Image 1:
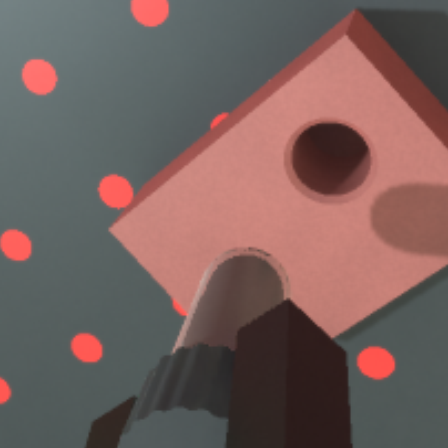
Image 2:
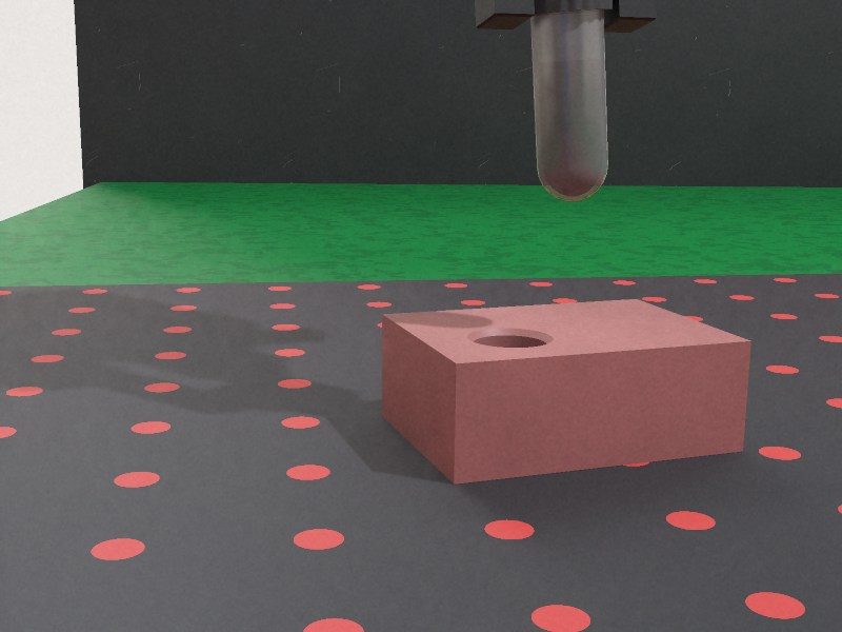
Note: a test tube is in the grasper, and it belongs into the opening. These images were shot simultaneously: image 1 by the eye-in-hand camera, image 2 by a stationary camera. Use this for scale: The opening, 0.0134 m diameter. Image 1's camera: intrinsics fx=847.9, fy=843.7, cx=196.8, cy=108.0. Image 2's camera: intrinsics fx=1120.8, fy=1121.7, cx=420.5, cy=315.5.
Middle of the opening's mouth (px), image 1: (330, 161)
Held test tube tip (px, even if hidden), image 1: (251, 272)
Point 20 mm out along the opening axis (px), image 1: (314, 212)
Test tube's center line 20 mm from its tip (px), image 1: (230, 345)
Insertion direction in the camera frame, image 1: [0.25, -0.31, 0.92]
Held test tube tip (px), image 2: (573, 200)
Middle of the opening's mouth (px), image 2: (510, 337)
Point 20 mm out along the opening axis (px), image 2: (513, 228)
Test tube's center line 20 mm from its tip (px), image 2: (569, 87)
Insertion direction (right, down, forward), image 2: [-0.01, 0.98, 0.21]
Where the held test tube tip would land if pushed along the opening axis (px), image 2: (568, 333)
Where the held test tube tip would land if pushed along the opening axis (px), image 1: (279, 203)
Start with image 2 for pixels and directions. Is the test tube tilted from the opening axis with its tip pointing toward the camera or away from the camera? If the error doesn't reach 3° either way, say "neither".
neither
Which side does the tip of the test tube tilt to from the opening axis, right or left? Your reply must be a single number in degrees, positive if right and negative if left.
+4
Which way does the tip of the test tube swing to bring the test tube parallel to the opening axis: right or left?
Left
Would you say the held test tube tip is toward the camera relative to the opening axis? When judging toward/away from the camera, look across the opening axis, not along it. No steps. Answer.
No
